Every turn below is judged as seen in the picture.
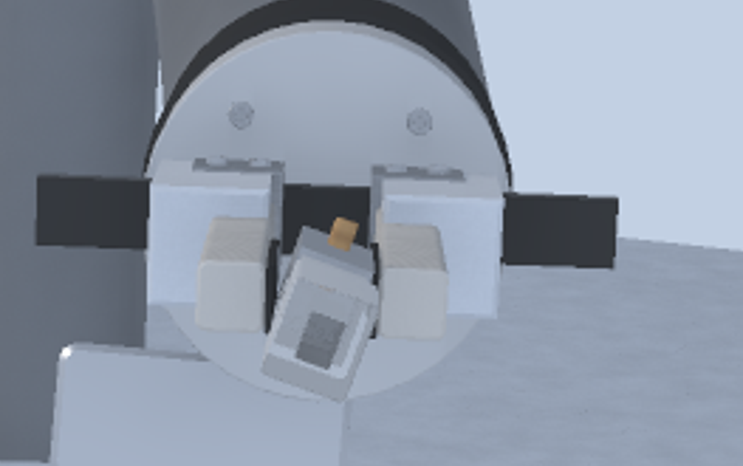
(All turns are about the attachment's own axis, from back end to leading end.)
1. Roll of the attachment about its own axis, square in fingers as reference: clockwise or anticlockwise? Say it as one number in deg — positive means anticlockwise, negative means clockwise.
-18
